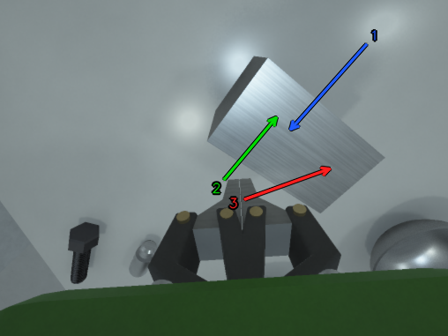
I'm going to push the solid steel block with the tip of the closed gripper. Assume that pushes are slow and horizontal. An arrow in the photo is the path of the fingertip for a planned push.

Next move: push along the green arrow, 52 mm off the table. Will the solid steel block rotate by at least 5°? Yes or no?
Yes
